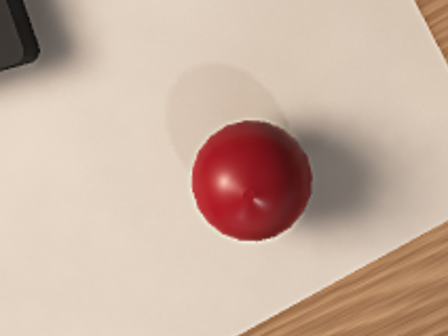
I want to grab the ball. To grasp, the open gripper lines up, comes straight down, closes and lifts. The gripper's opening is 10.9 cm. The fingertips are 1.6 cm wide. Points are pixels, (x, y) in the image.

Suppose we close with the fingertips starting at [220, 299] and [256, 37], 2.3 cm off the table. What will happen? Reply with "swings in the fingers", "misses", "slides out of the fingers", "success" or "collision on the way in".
success
